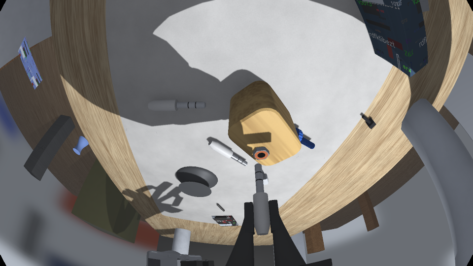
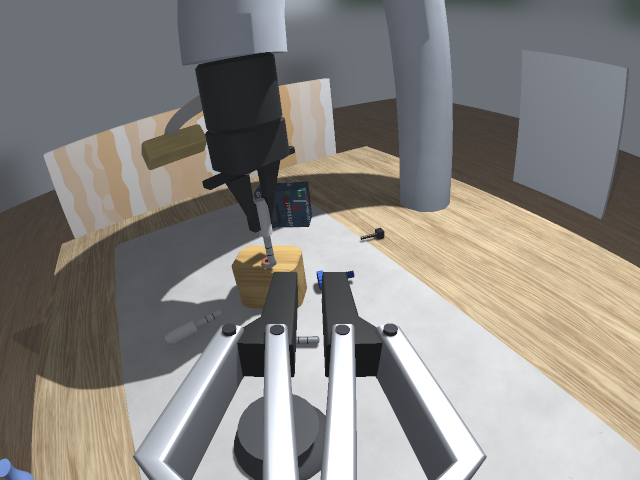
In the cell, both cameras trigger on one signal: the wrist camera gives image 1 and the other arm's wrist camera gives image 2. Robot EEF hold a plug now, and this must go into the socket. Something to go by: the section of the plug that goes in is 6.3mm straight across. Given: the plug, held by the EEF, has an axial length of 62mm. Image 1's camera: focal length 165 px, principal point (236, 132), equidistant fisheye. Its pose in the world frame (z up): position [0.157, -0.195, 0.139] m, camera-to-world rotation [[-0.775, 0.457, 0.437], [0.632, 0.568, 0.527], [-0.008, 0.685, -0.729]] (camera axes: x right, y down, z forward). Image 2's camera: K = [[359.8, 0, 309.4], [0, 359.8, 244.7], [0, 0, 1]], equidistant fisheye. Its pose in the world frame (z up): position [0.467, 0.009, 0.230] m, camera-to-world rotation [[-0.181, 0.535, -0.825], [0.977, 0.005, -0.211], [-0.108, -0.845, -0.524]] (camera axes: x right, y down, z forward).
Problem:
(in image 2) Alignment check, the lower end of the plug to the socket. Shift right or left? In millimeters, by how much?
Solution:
left, 2.5 mm
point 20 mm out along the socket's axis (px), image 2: (264, 242)
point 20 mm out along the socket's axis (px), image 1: (263, 174)
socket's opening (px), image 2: (268, 260)
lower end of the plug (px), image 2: (271, 262)
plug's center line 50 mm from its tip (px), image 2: (261, 212)
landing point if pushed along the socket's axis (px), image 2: (272, 265)
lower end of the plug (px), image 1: (258, 164)
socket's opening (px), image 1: (261, 155)
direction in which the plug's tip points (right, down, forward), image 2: [0.11, 0.84, 0.53]

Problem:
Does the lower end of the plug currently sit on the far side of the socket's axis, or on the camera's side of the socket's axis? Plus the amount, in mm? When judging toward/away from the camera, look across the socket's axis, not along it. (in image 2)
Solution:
camera's side, 9.3 mm
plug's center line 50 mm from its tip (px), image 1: (261, 219)
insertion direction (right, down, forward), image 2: [0.11, 0.85, 0.52]
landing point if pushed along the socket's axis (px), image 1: (257, 161)
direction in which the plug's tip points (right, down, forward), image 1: [0.01, -0.69, 0.72]

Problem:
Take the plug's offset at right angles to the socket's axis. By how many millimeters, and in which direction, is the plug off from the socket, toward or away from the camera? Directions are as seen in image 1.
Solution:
8.8 mm away from the camera

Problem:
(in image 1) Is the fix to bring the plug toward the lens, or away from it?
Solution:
Toward the lens, 8.8 mm.

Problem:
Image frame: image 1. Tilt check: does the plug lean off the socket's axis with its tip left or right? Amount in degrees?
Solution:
right, 0.4 deg
